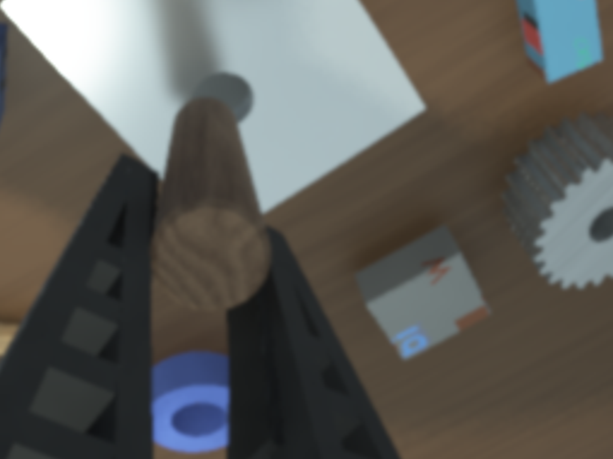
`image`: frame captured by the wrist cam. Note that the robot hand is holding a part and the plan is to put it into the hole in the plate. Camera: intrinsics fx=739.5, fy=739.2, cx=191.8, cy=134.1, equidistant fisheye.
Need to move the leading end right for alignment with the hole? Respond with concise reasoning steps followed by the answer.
Leading end at (205, 128), hole at (223, 100)
Gap along the axis ≈ 8.7 mm
Pushed straight in, it lands at (201, 106)
Its miss has a component of 22.6 px left
Scale that way ≈ 5.1 px/mm
Offset = 22.6 / 5.1 = 4.4 mm
=> yes

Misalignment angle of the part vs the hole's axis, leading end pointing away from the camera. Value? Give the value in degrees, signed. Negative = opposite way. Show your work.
If it were straight, the part would be seen about 30° from end-on
It's seen about 11° from end-on
Its back end leans 30 - 11 = 19° towards the camera, so its leading end points away from the camera
=> 19

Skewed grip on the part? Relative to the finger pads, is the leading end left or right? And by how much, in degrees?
right, 9°

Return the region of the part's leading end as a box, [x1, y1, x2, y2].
[176, 100, 233, 156]

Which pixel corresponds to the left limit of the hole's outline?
(192, 107)

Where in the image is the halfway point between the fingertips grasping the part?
(192, 212)

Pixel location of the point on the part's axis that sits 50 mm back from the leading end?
(208, 209)

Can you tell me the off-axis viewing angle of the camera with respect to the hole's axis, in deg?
28°

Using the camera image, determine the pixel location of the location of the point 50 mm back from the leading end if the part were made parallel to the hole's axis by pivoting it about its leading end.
(240, 317)

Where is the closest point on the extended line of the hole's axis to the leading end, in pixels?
(228, 122)
